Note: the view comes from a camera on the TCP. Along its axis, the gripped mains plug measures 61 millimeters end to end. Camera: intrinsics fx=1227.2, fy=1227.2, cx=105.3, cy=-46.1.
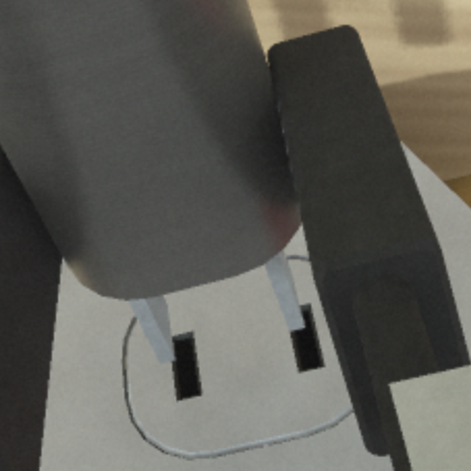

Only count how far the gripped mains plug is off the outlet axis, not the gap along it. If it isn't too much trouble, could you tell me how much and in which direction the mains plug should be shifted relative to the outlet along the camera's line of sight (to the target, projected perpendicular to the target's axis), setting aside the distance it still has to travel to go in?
2 mm away from the camera

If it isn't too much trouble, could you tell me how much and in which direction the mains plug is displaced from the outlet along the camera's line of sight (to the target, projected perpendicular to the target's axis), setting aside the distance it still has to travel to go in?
2 mm toward the camera

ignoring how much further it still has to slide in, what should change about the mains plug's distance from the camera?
make it farther
